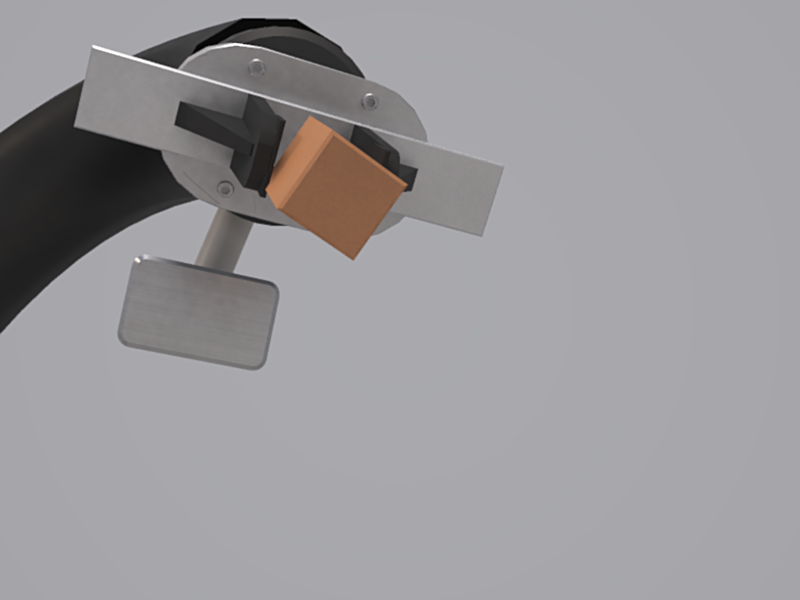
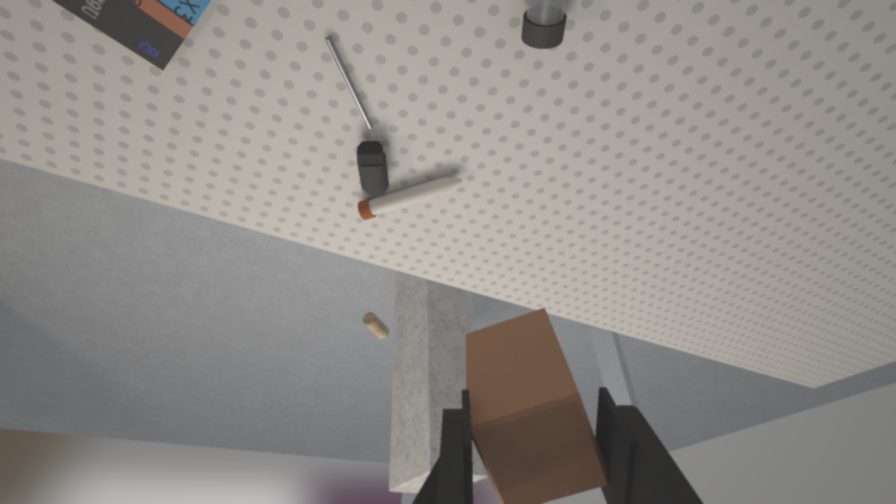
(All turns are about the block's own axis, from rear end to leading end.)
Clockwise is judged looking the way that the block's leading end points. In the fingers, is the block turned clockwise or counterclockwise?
Counterclockwise
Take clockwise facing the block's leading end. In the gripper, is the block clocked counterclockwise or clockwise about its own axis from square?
Clockwise
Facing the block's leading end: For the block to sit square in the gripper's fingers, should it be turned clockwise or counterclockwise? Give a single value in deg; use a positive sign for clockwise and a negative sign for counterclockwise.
-20
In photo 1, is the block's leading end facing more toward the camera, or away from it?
Toward
